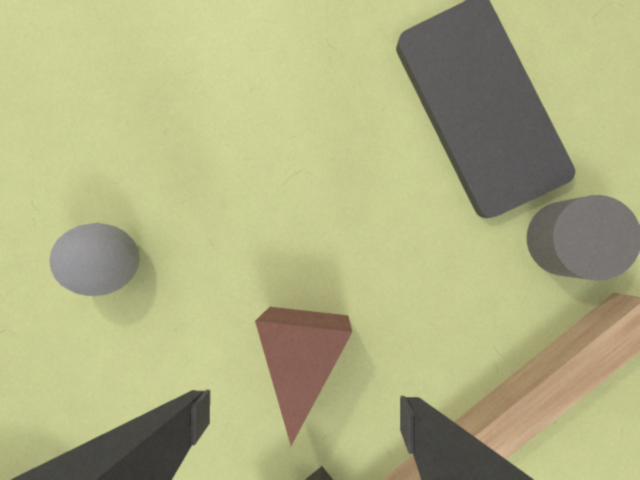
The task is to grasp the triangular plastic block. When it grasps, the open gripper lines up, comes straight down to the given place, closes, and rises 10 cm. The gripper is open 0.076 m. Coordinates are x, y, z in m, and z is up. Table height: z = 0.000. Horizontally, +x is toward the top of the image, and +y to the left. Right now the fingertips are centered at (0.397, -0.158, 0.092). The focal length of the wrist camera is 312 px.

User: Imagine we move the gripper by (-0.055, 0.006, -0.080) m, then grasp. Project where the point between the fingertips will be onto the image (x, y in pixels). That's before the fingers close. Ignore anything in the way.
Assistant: (305, 430)

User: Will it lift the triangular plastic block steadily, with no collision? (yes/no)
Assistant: no
